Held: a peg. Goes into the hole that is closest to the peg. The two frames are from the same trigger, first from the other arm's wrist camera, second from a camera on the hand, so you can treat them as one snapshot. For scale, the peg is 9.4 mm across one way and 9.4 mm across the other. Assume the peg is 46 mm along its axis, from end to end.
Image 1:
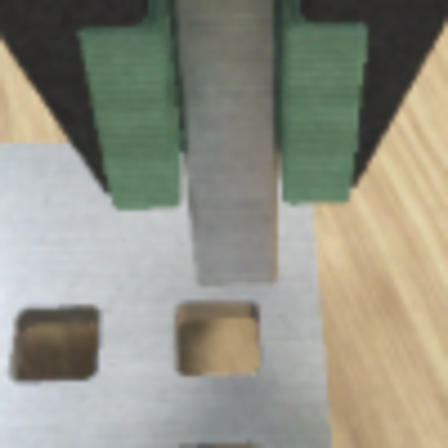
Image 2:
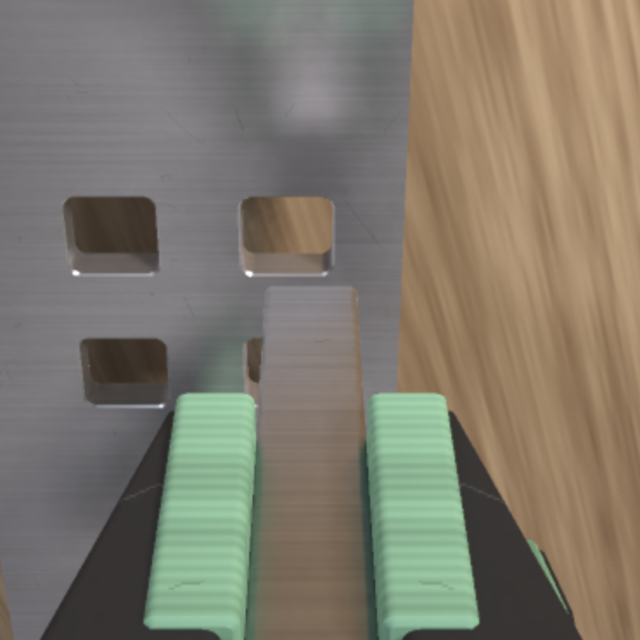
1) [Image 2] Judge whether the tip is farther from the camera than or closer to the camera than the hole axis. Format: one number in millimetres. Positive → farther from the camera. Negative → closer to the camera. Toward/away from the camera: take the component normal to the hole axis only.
-1.1
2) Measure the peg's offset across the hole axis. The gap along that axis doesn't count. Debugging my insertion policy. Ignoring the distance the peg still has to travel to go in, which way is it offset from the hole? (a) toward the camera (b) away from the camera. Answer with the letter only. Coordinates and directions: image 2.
a
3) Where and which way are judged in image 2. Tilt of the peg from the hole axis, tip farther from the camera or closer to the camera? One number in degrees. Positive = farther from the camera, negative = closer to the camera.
1
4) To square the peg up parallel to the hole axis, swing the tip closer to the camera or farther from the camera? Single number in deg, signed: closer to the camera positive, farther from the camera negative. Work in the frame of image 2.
1
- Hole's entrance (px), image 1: [216, 336]
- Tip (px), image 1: [235, 251]
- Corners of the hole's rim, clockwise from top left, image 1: [175, 303], [257, 300], [259, 371], [174, 375]
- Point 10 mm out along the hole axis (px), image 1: [213, 294]
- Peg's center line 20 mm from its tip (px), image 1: [230, 134]
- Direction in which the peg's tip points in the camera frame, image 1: [-0.03, 0.62, 0.79]
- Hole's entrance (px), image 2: [286, 237]
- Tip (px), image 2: [311, 323]
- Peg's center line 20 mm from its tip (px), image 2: [311, 463]
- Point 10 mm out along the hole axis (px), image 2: [284, 288]
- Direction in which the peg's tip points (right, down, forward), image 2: [0.00, -0.44, 0.90]
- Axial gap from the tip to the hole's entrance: 17.3 mm
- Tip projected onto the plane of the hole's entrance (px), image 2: [311, 229]
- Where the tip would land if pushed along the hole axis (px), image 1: [239, 329]
